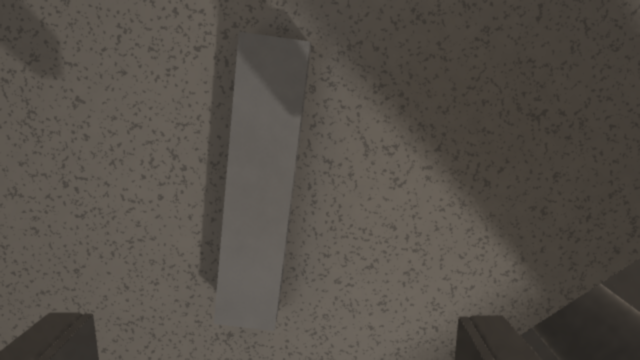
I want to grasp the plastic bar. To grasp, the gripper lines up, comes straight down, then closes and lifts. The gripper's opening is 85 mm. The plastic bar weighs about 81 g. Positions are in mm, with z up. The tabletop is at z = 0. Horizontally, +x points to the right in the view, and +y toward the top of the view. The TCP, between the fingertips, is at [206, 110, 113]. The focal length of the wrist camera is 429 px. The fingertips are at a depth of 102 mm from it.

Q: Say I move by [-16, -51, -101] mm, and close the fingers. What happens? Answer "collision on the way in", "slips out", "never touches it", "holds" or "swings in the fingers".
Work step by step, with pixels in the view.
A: Open fingertips: [180, 311] and [351, 312]
Their height above the table: 11 mm
Way in: clear.
The fingers overlap it by 13 mm from their tips.
Width at the pads: 28 mm
Once gripped, the pads press on it head-on.
Weight: about 81 g
Center of mass: [261, 186], 63 mm horizontally from the middle of where it's gripped
The pads can hold that.
Answer: holds
